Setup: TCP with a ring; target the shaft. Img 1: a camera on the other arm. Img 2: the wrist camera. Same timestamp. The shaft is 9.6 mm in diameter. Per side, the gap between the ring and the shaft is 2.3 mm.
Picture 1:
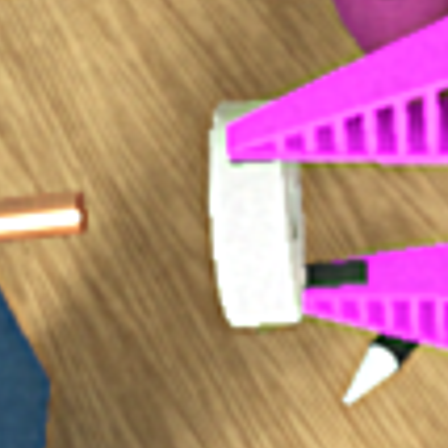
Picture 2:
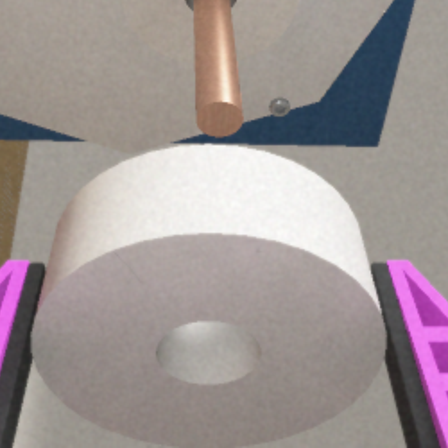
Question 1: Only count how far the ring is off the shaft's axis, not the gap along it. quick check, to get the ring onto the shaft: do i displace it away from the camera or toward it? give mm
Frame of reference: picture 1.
toward the camera, 1.7 mm
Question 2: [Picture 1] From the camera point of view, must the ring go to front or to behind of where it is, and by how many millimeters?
To front, 1.7 mm
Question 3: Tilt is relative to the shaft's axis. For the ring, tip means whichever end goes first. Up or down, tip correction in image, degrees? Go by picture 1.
Down 2.3°
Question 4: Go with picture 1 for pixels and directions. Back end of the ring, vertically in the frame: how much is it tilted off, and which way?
2.3°, down
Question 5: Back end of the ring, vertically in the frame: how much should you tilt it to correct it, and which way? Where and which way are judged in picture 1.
2.3°, up
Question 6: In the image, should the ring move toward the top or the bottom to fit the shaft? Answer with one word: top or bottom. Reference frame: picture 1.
top
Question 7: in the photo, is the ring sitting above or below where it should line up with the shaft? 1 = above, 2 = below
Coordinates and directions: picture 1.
2
